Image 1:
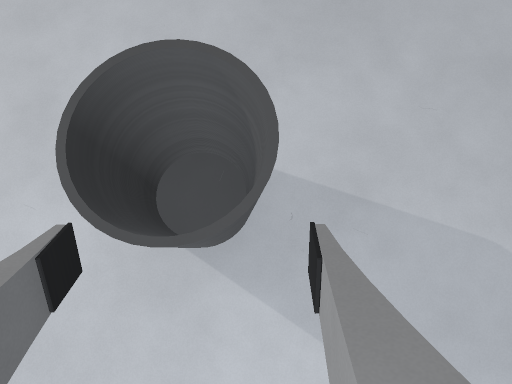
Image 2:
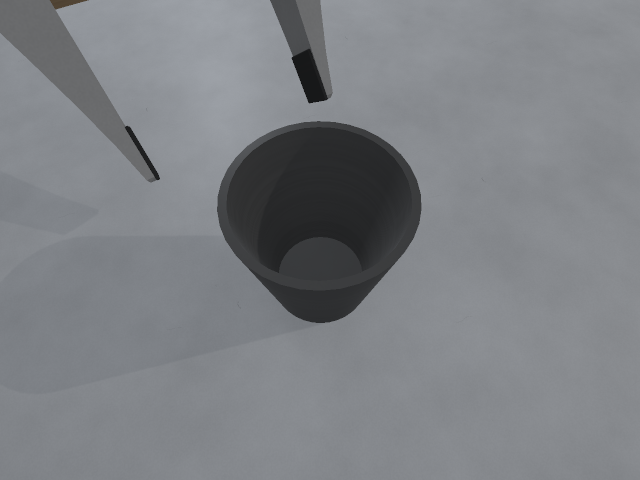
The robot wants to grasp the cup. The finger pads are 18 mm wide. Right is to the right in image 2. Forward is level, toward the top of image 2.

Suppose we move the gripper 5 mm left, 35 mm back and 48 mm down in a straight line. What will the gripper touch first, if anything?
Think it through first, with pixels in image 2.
Path of the gripper's tip: [242, 137] to [245, 264]
Height above the table: 84 mm to 36 mm
After 9 mm, a finger hits the cup at [320, 122].
Answer: The cup
